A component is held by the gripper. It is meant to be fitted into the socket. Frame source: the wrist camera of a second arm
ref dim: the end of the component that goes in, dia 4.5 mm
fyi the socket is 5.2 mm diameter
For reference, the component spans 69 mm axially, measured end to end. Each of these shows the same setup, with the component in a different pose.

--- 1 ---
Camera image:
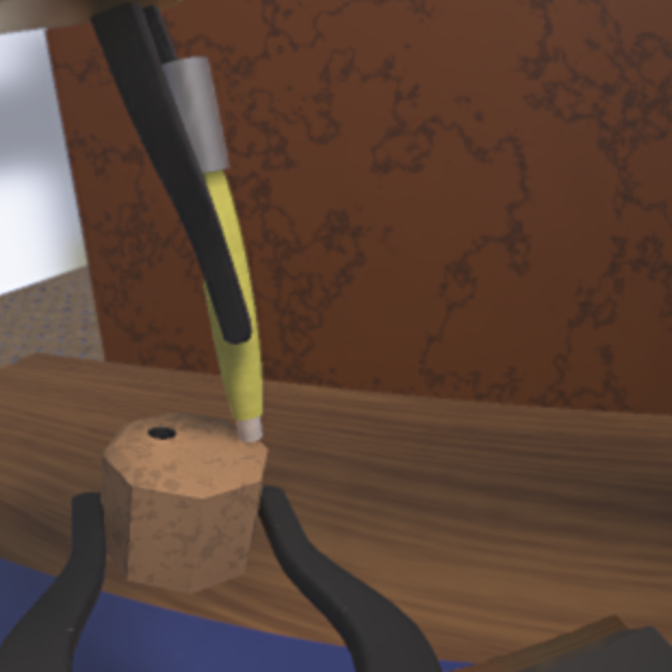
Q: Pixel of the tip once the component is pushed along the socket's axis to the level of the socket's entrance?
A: (250, 440)

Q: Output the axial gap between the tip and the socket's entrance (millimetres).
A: 0.6 mm

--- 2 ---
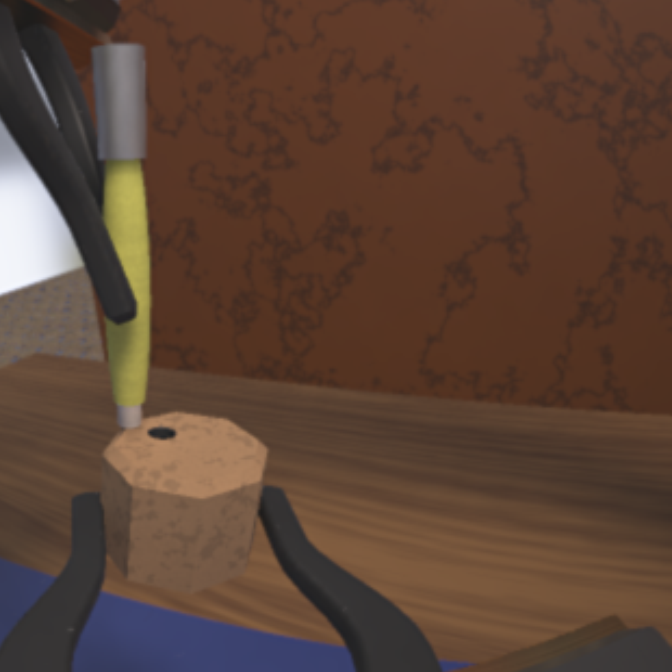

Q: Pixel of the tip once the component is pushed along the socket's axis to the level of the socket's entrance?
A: (129, 429)

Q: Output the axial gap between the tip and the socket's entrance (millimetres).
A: 1.4 mm

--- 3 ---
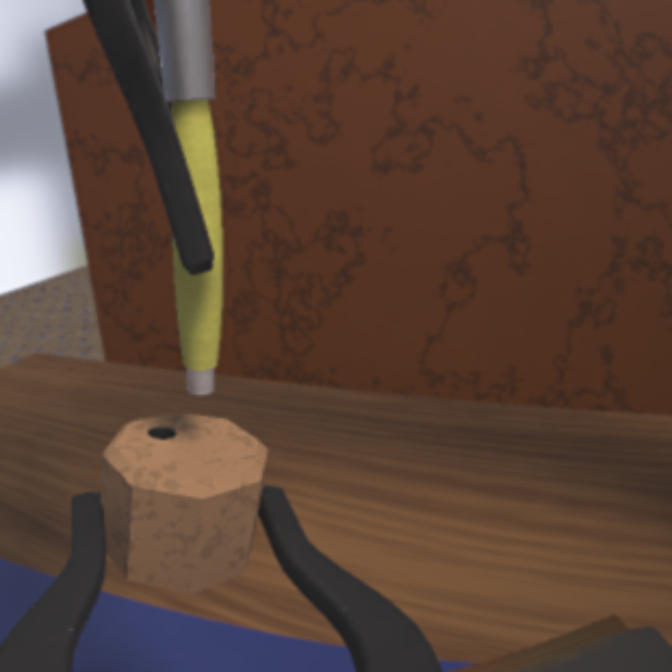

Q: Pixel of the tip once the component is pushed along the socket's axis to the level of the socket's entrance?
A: (195, 446)

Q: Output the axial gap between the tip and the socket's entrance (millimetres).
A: 11.3 mm

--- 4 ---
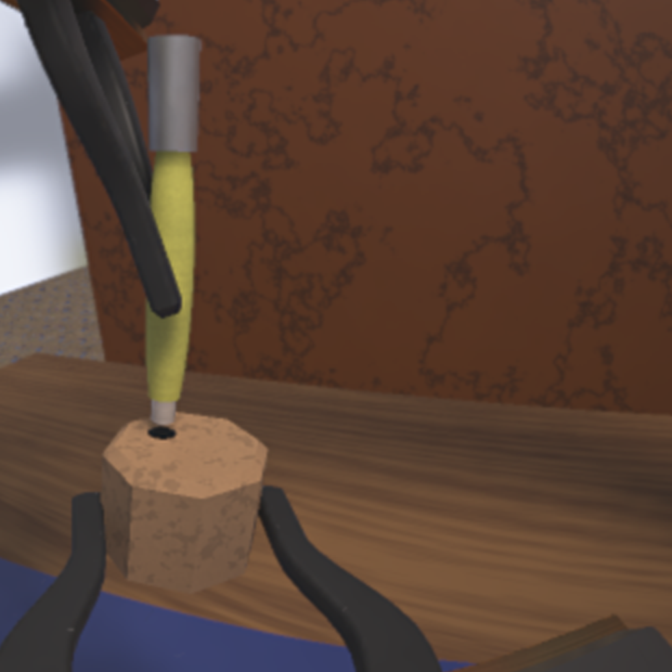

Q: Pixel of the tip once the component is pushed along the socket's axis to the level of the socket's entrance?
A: (162, 432)

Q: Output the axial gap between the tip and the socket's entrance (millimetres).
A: 2.8 mm

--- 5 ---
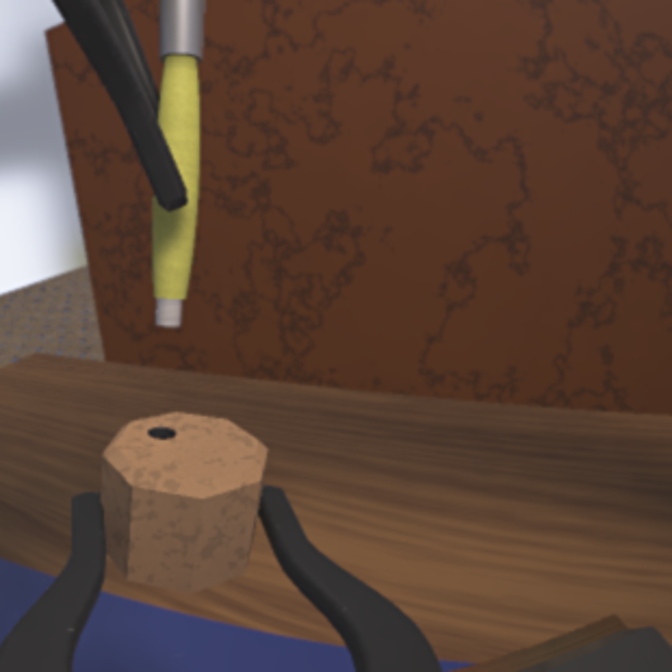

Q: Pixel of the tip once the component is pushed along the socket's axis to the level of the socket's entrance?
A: (162, 427)

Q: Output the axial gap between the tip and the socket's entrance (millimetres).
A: 21.0 mm

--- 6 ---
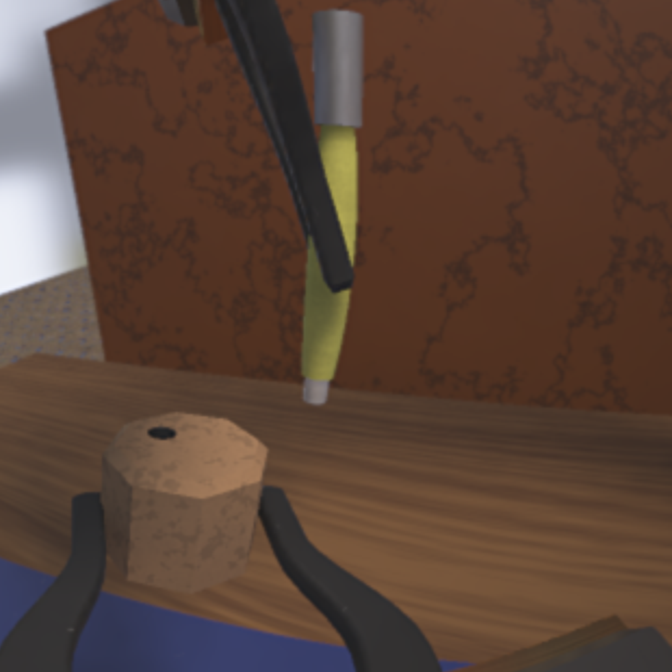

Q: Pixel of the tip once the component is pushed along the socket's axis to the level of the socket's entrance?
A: (308, 440)

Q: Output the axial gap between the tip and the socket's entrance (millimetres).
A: 8.5 mm

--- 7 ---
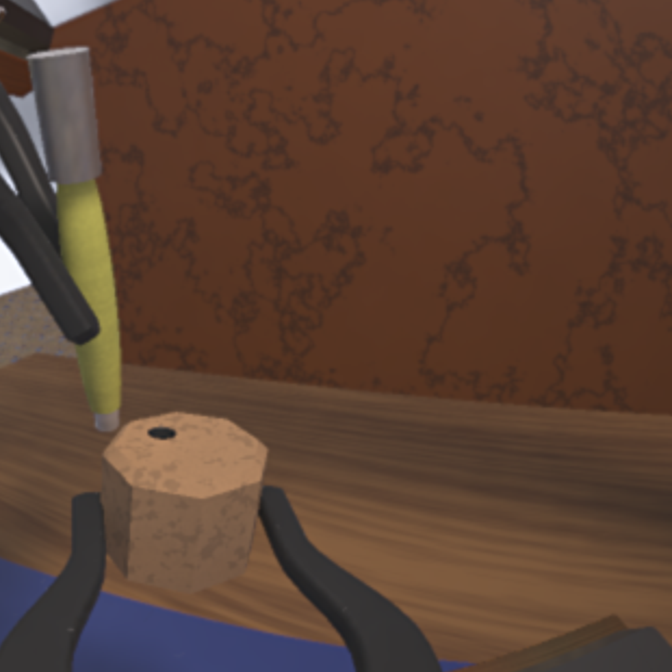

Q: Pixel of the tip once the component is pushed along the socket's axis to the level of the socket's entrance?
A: (107, 427)

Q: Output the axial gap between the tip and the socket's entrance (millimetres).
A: 0.7 mm
